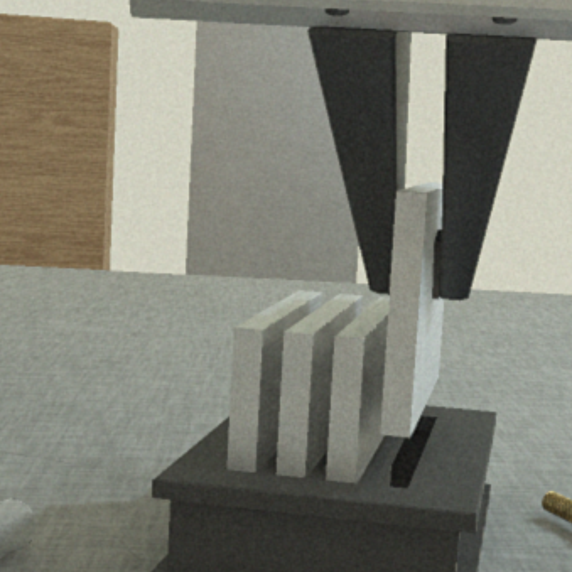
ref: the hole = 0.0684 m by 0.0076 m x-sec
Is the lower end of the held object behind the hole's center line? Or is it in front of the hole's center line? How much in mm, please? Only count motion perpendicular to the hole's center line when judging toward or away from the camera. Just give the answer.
0 mm

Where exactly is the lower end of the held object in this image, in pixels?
x=412, y=403

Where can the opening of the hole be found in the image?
x=409, y=447

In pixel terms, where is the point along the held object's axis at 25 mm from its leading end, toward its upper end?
x=419, y=303

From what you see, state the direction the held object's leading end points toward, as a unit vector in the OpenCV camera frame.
[-0.07, 0.99, 0.12]

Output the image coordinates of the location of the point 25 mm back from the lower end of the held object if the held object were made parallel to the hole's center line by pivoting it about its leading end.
x=419, y=303

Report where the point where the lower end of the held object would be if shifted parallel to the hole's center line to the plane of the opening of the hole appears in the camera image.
x=409, y=446

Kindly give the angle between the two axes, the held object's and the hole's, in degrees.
0
